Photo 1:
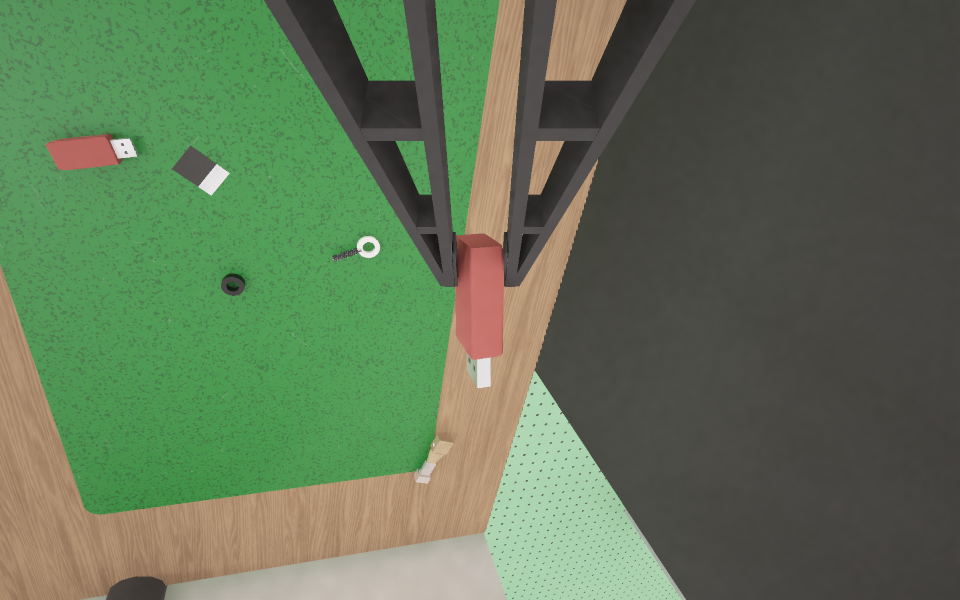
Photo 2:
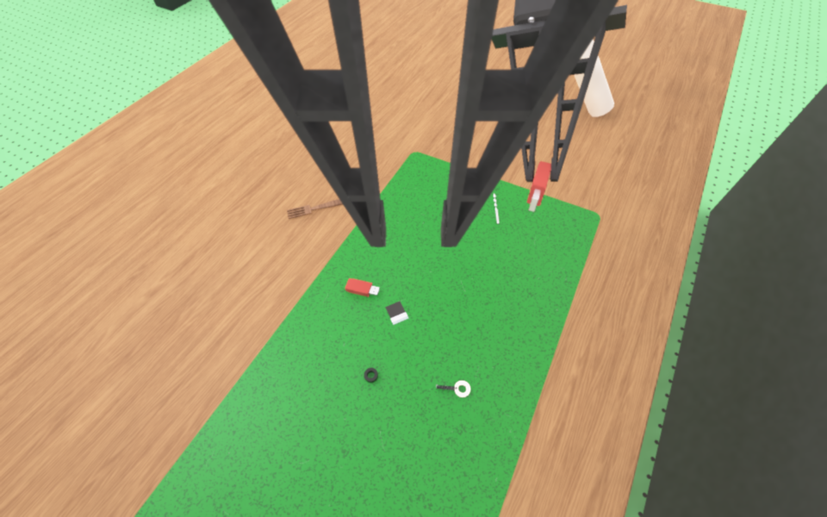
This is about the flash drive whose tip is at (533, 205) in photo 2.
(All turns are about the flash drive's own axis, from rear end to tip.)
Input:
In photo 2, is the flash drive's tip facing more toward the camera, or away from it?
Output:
Toward
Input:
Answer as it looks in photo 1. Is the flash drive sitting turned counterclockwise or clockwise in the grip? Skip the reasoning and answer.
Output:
Counterclockwise
